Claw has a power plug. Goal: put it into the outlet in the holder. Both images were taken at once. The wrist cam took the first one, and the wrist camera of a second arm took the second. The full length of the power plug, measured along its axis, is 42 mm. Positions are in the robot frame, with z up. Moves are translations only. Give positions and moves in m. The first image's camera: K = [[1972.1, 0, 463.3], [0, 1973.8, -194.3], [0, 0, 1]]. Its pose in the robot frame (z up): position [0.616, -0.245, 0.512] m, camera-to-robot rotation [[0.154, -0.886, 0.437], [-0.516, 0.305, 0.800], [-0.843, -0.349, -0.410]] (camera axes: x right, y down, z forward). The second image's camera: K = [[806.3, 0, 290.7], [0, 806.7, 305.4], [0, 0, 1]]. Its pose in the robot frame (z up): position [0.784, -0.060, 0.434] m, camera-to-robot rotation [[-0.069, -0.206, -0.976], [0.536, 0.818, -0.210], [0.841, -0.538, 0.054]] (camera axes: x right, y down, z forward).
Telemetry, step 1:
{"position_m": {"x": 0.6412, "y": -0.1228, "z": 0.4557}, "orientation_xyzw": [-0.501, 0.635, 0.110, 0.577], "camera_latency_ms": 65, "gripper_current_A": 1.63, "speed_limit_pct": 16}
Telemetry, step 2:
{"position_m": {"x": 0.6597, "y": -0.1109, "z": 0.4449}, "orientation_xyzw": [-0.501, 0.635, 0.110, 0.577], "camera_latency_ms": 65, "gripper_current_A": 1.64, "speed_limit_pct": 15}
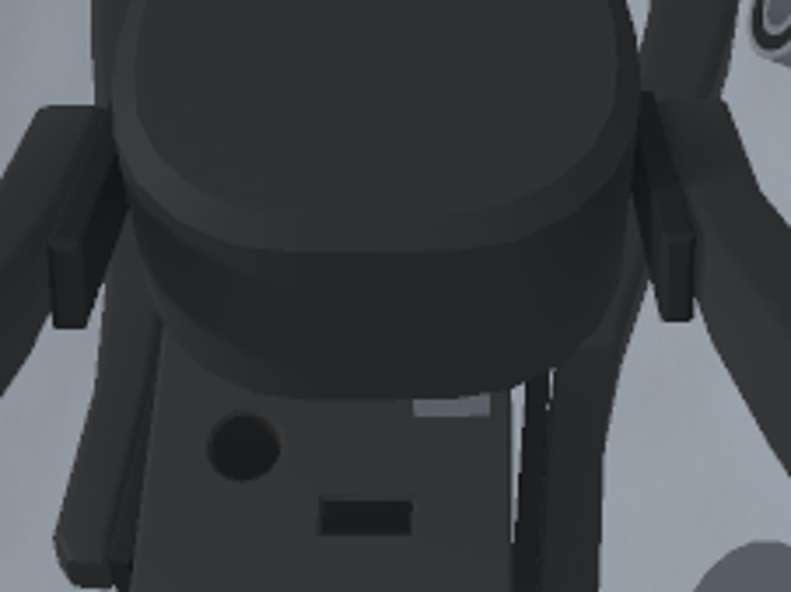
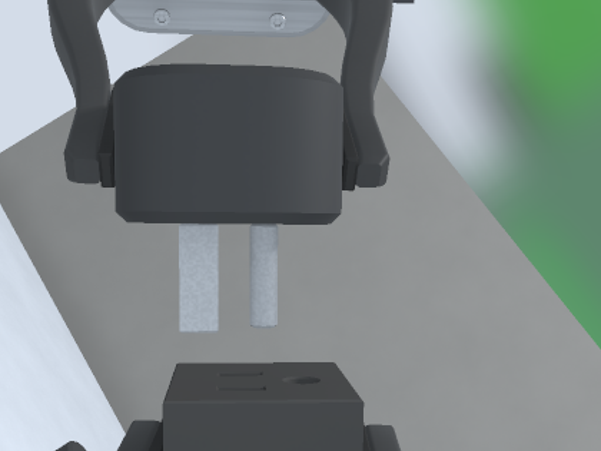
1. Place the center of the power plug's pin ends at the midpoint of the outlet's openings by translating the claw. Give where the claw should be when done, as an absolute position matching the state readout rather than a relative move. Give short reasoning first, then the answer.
Now at {"x": 0.6597, "y": -0.1109, "z": 0.4449}
Move by {"x": -0.0083, "y": 0.0102, "z": 0.0007}
x: 0.6597 - 0.0083 = 0.6514
y: -0.1109 + 0.0102 = -0.1007
z: 0.4449 + 0.0007 = 0.4456
Final answer: {"x": 0.6514, "y": -0.1007, "z": 0.4456}

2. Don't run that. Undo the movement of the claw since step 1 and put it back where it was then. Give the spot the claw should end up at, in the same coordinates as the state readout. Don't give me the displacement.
{"x": 0.6412, "y": -0.1228, "z": 0.4557}

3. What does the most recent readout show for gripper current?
1.64 A
